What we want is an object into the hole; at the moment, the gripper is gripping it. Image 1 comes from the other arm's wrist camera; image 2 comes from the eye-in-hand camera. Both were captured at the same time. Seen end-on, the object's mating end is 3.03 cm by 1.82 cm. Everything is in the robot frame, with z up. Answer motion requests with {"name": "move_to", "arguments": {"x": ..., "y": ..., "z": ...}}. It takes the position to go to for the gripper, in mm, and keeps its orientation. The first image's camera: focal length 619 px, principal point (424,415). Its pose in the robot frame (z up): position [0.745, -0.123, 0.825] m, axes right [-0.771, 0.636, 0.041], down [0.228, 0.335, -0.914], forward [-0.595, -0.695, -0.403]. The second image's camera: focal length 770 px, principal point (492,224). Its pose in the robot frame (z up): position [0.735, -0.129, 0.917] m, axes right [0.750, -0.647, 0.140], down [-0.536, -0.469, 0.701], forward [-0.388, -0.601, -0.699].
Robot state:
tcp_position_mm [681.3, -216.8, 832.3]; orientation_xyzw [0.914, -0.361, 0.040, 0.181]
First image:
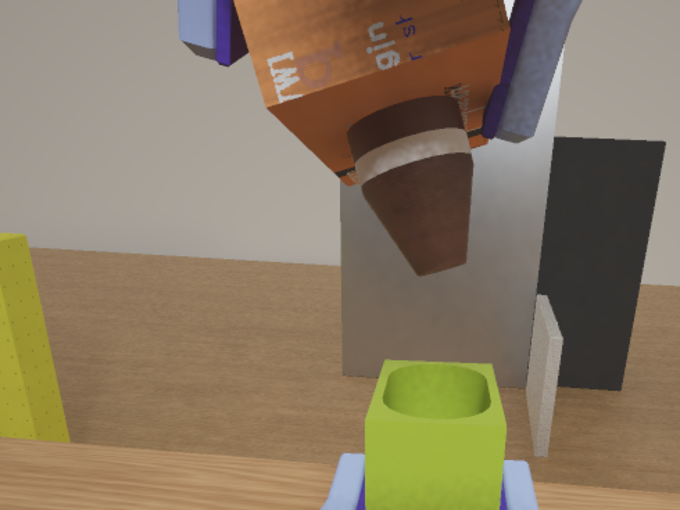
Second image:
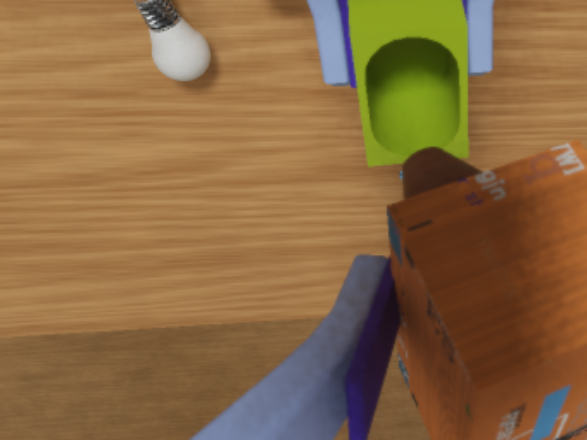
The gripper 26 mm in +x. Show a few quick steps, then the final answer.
Now at [681.3, -216.8, 832.3]
Move by [26.0, 0.0, 0.0]
x: 681.3 + 26.0 = 707.3
y: -216.8 + 0.0 = -216.8
z: 832.3 + 0.0 = 832.3
=> {"name": "move_to", "arguments": {"x": 707.3, "y": -216.8, "z": 832.3}}
